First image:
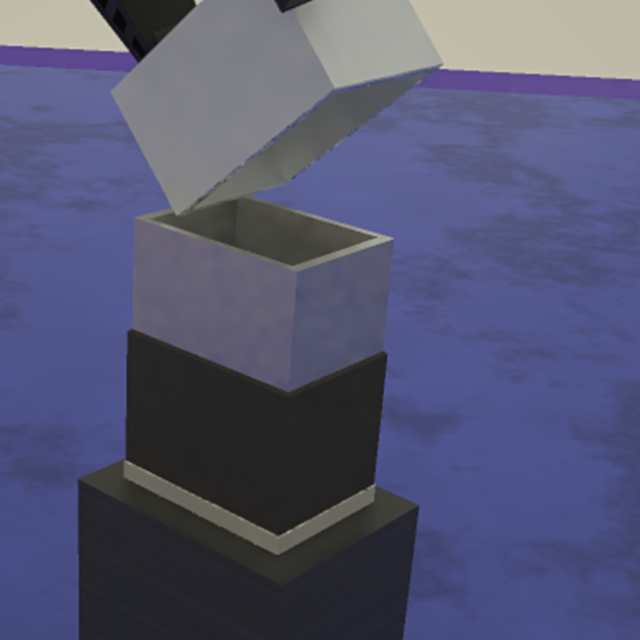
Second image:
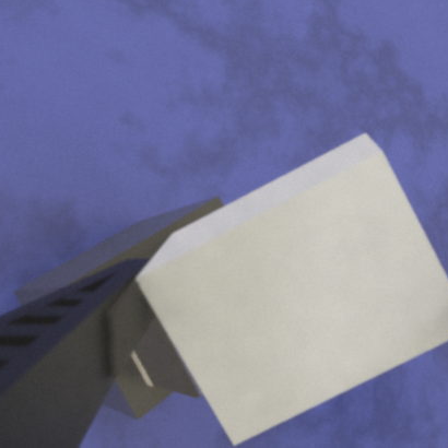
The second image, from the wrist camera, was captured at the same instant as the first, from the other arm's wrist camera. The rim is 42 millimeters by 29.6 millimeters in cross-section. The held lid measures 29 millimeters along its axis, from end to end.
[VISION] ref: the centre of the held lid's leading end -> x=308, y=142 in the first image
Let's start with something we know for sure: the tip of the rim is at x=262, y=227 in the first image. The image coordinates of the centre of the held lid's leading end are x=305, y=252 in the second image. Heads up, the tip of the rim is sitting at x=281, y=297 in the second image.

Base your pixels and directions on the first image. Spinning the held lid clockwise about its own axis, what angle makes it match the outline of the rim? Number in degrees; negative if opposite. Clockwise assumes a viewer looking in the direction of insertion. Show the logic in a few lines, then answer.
Across its leading end, its midline runs from x=234, y=200 to x=392, y=76
Matched to the rim, that would run from x=237, y=199 to x=390, y=76
So it's rolled about 2° counterclockwise
Answer: 2
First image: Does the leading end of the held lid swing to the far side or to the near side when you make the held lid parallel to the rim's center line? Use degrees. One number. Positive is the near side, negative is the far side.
-28
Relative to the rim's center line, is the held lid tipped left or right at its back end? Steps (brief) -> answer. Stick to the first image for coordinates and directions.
Leading end at x=308, y=142
20 mm back along its center line: x=260, y=53
If it were straight, that would be at x=315, y=37
The difference has a component of 54.5 px left
At about 5.19 px/mm, that's 54.5 / 5.19 = 10.5 mm
Its back end leans asin(10.5 / 20) = 32° that way, so its leading end points right
Answer: left
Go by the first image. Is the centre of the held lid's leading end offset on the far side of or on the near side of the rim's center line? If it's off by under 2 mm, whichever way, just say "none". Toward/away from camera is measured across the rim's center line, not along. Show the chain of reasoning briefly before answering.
The first image: leading end at x=308, y=142, rim at x=262, y=227
The second image: leading end at x=305, y=252, rim at x=281, y=297
Let g be the gap along the axis, d the offset away from the first image's camera, and s the offset to the right in the first image
s ≈ 7.8 mm
In the first image it looks 17.0 mm out along the axis: 0.95 g + 0.3 d = 17.0
In the second image it looks 5.3 mm out along the axis: 0.55 g - 0.79 d + 0.27 s = 5.3
Solving: g = 15.7 mm, d = 6.9 mm
Answer: far side
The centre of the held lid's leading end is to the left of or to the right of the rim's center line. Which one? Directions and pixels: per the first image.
right
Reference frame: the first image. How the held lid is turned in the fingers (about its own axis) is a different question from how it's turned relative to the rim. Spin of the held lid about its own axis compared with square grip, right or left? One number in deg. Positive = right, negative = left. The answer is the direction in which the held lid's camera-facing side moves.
28
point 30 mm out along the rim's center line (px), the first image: x=271, y=73
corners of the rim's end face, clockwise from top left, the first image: x=134, y=217, x=234, y=191, x=394, y=238, x=296, y=271
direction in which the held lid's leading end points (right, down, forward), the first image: [0.47, 0.88, -0.06]
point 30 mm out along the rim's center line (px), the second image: x=362, y=296
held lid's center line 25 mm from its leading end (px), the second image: x=305, y=295
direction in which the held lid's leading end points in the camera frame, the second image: [0.00, -0.14, 0.99]
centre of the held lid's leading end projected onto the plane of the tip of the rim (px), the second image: x=268, y=257
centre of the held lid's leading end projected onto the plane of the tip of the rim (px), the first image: x=302, y=220
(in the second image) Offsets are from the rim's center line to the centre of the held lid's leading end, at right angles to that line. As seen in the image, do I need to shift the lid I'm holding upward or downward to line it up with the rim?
downward
